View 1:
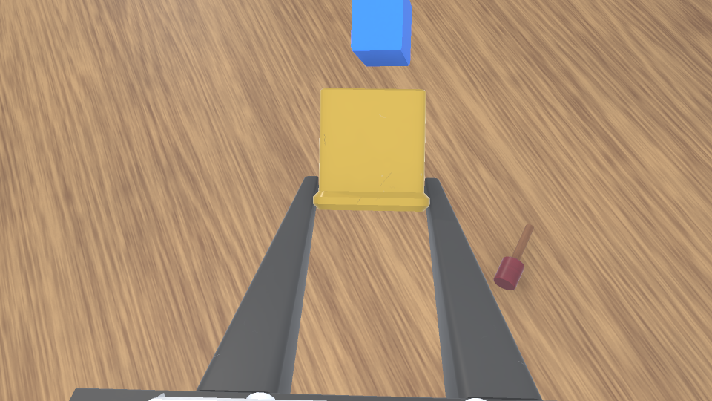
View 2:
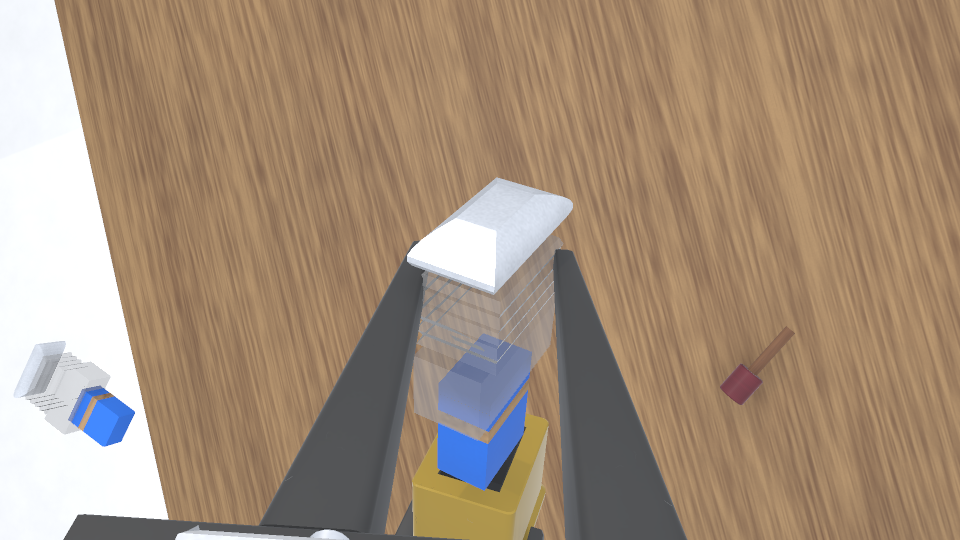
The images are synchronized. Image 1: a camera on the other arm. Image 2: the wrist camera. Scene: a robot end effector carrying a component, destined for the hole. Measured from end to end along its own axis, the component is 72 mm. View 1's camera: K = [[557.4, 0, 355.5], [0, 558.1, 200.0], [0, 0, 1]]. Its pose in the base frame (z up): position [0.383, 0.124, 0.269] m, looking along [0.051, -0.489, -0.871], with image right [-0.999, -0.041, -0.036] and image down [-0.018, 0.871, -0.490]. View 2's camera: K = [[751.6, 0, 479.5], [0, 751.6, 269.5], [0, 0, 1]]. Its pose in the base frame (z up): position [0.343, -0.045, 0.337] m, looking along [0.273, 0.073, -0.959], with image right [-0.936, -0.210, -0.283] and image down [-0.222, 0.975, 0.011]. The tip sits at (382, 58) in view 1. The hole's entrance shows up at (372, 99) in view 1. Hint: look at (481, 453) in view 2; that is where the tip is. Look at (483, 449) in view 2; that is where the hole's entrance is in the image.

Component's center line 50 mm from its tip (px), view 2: (491, 295)
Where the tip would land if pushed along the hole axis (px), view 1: (381, 93)
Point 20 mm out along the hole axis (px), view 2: (486, 395)
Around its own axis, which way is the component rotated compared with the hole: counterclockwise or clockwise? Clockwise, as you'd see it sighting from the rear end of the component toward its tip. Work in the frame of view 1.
Clockwise
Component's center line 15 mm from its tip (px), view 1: (383, 4)
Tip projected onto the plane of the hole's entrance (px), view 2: (479, 478)
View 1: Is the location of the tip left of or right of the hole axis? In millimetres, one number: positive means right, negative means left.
2.5
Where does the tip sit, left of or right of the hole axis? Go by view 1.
Right
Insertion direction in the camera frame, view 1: [-0.02, 1.00, 0.02]
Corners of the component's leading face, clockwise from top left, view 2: (478, 419), (521, 437), (484, 490), (439, 469)
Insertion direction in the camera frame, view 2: [-0.04, 0.83, 0.55]
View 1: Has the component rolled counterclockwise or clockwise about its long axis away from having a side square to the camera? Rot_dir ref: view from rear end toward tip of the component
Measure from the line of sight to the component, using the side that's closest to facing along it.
Clockwise
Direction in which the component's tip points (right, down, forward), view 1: [-0.03, 1.00, 0.04]
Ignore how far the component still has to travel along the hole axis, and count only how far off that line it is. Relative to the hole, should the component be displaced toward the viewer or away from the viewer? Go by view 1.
Away from the viewer
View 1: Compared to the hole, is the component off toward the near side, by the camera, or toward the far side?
Toward the near side, 10.0 mm.
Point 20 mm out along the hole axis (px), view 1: (374, 31)
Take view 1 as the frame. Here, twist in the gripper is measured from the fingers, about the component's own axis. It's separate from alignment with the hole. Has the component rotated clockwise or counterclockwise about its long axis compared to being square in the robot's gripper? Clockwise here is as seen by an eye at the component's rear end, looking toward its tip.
Clockwise
